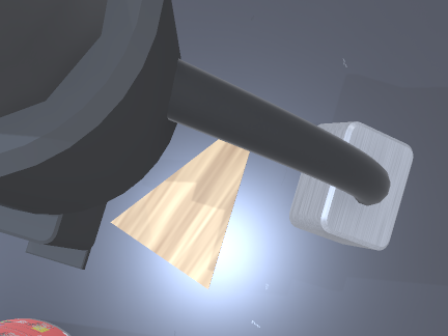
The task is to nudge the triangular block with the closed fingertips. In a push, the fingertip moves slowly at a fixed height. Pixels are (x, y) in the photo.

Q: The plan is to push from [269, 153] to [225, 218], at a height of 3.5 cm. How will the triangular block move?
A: It slides along with almost no turn.
